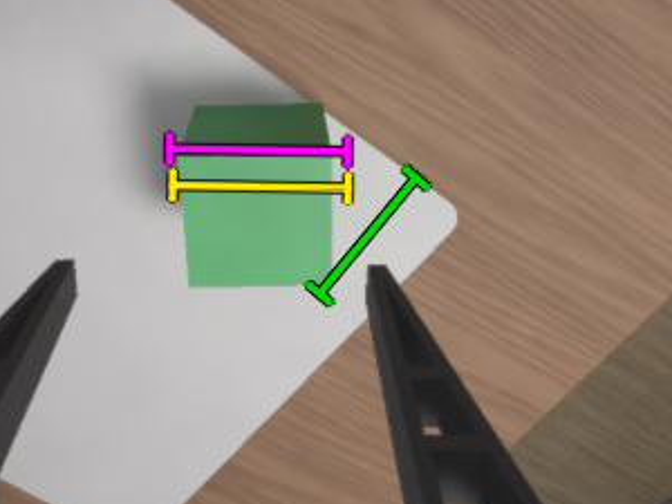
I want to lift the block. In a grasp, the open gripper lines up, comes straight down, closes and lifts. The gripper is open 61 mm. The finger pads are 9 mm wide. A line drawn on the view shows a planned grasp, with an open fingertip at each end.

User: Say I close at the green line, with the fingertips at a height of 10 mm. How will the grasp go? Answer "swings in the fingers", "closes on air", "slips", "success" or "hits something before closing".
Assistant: closes on air
